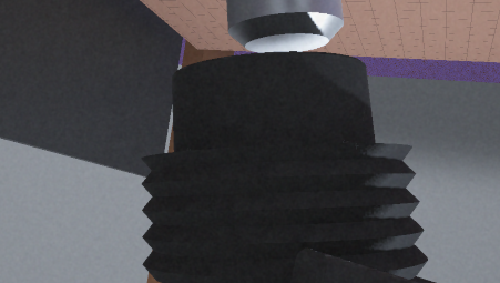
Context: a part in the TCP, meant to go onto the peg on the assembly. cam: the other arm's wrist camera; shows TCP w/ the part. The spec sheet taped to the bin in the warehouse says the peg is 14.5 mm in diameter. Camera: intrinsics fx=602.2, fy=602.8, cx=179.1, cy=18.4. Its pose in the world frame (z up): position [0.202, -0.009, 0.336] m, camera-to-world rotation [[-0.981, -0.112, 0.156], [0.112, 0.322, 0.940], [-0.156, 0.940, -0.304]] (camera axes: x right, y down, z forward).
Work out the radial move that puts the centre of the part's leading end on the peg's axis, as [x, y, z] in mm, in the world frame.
[-2.8, 4.1, -0.7]

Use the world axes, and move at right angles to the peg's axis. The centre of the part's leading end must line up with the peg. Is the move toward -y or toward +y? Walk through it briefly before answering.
Move to the right ≈ 2.7 mm, along [-0.98, -0.06, -0.18]
Move away from the viewer ≈ 4.3 mm, along [-0.05, 1.00, -0.06]
y: 2.7 × -0.06 + 4.3 × 1.0 = 4.1 mm
=> +y

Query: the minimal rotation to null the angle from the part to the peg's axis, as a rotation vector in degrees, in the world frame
[0, 0, 0]

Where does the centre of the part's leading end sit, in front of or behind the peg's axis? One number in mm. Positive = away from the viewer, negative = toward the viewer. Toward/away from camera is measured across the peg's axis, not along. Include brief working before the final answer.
Leading end at (266, 72), peg at (286, 44)
Gap along the axis ≈ 4.2 mm
Pushed straight on, it lands at (264, 37)
Its miss has a component of 8.1 px toward the viewer
Scale that way ≈ 1.91 px/mm
Offset = 8.1 / 1.91 = 4.2 mm
=> -4.2
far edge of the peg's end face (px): (286, 53)
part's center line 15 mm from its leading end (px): (276, 205)
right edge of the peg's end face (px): (328, 41)
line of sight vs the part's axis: 79°
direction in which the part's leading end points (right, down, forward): [-0.03, -0.96, 0.28]
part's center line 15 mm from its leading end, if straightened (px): (276, 205)
